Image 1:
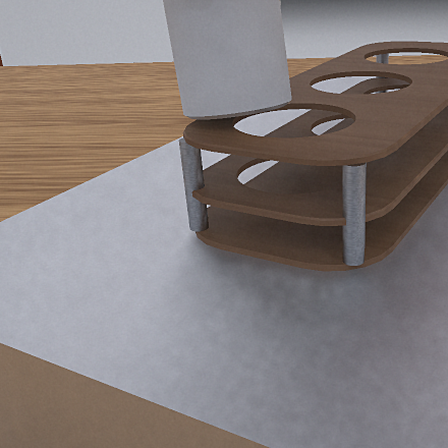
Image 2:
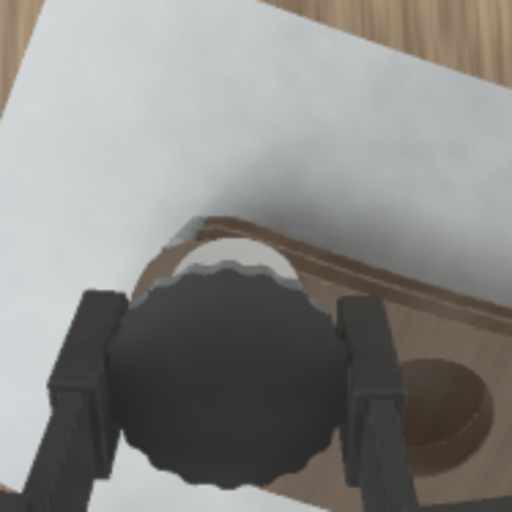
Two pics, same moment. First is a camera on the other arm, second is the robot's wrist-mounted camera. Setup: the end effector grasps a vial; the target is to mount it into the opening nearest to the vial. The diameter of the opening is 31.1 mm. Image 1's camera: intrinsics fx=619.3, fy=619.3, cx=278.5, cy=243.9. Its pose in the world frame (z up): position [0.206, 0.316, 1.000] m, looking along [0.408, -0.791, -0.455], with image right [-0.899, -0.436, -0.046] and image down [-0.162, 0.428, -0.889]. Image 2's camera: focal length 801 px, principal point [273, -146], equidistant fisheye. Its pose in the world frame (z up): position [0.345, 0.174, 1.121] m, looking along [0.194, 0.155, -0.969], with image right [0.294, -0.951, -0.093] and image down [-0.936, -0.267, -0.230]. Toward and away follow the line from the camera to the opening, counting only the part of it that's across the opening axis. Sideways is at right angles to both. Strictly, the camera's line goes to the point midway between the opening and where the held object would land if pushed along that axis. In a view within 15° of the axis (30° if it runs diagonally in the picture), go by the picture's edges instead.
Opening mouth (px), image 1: [293, 119]
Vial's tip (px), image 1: [238, 110]
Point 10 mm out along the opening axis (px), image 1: [292, 78]
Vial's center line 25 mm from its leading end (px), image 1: [222, 6]
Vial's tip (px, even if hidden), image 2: [235, 300]
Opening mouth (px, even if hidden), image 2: [232, 358]
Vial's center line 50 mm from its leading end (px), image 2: [228, 369]
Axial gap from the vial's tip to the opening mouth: 2.1 mm
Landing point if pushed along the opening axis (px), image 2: [236, 297]
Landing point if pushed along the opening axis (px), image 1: [239, 118]

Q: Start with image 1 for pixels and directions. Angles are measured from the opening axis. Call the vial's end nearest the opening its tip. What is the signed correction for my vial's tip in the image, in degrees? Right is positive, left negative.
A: -5°

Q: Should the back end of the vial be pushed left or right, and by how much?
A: Right, 5°

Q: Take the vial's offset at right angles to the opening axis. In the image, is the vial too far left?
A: Yes

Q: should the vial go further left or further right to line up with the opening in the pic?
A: further right

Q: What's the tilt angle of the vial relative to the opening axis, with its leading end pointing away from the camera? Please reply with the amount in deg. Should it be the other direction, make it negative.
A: -8

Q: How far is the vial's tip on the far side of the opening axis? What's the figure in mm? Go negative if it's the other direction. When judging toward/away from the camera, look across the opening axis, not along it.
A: 3.6

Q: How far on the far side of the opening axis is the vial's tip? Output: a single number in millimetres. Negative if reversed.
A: 3.6

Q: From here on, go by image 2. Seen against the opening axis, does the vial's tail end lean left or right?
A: Right

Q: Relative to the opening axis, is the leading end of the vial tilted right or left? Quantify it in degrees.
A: Left, 4°
